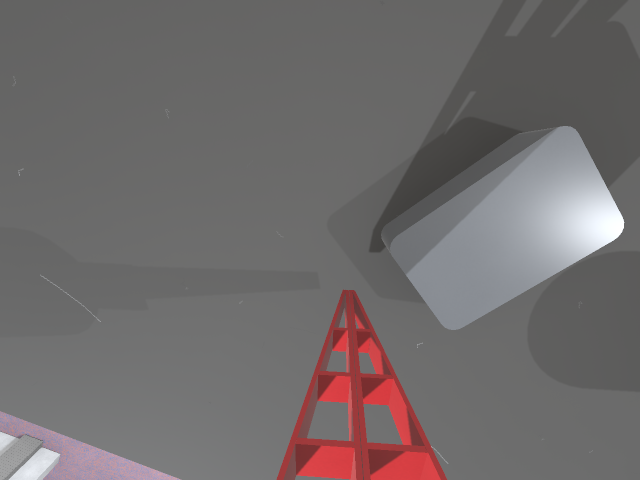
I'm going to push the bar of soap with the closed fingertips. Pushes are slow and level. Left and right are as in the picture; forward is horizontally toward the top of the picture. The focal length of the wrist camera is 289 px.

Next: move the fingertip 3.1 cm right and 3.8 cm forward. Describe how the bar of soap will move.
It slides, and turns clockwise by about 15° (seen from above).
